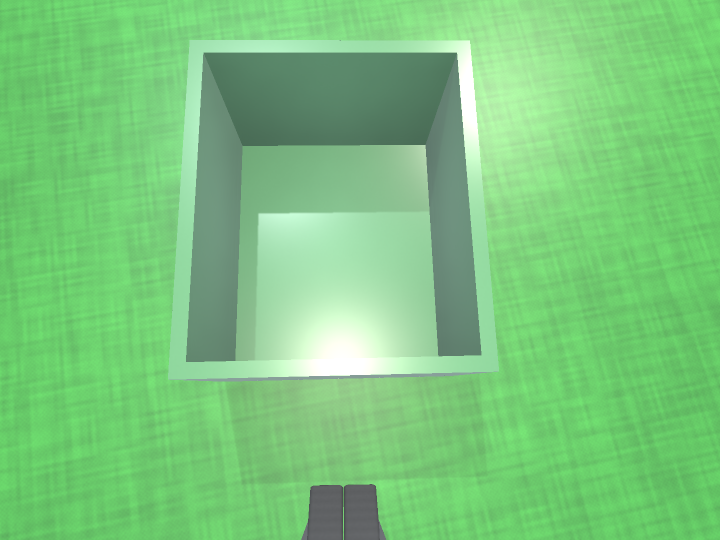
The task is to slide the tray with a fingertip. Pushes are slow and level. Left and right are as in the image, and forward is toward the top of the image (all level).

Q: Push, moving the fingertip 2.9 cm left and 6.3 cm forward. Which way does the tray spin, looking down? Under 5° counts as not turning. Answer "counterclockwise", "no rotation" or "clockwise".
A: clockwise
